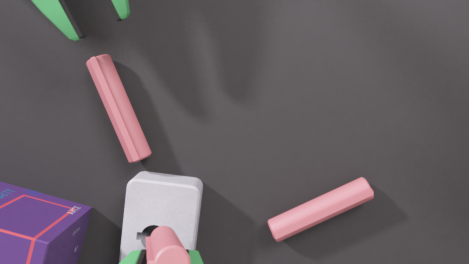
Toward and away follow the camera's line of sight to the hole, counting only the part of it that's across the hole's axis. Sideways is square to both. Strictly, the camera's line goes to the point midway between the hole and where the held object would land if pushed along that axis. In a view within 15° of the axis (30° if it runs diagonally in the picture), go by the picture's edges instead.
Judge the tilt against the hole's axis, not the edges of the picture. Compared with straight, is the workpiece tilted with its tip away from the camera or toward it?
It's tilted with its tip away from the camera.
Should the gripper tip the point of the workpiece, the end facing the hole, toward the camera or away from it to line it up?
Toward the camera
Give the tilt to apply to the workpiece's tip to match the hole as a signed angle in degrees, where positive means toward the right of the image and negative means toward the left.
+6°
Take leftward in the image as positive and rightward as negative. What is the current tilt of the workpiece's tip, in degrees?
6°
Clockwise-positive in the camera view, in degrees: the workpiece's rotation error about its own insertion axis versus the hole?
-7°
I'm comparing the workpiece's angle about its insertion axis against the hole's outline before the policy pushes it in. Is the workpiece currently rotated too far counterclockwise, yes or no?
Yes.
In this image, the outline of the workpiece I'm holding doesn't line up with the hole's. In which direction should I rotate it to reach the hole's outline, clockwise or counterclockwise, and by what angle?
Clockwise, 7°.
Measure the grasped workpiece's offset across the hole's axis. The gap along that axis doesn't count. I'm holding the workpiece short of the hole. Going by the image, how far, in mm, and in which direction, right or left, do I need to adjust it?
4.2 mm, left
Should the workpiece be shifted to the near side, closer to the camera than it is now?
No
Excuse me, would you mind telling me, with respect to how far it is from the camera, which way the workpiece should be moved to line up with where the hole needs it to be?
Farther from the camera
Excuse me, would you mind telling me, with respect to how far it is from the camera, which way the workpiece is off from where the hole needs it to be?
Too near the camera
